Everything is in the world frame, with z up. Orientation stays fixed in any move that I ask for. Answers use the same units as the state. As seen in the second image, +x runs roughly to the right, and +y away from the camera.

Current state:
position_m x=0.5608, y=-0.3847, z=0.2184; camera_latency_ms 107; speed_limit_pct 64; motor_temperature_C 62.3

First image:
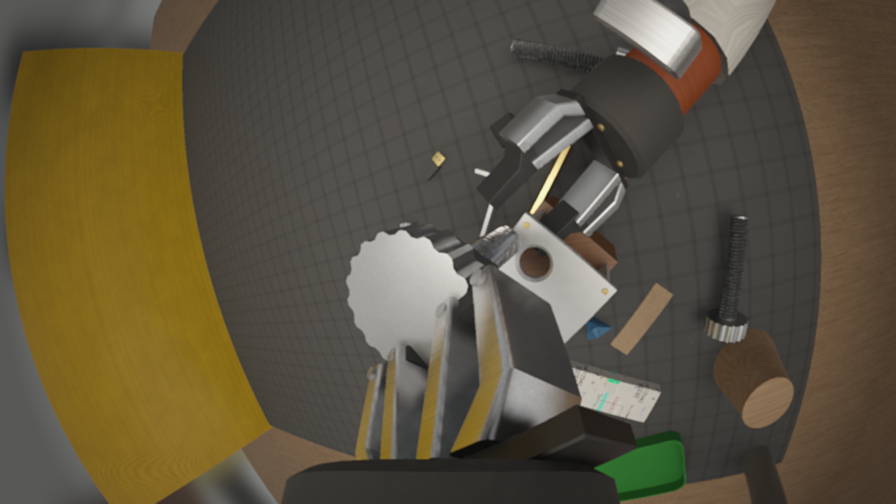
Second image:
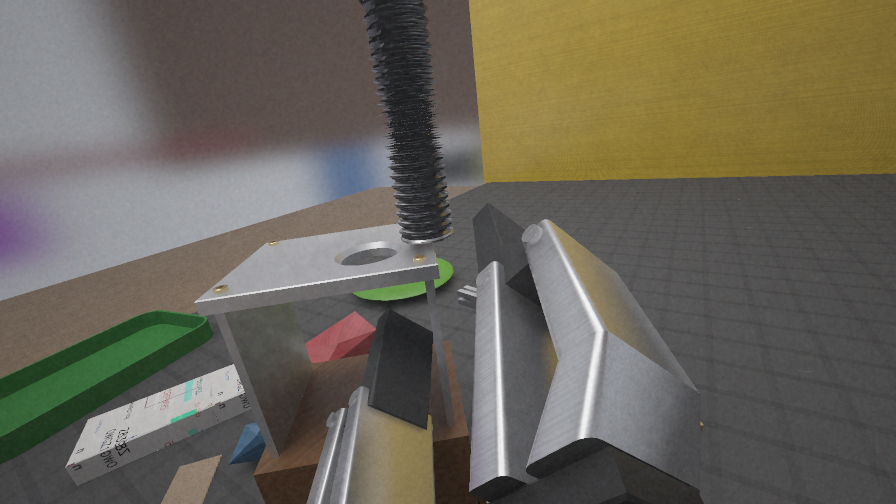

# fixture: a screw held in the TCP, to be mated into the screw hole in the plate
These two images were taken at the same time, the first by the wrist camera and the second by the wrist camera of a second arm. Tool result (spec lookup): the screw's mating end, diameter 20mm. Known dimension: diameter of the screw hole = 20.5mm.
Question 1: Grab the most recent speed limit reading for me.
64%
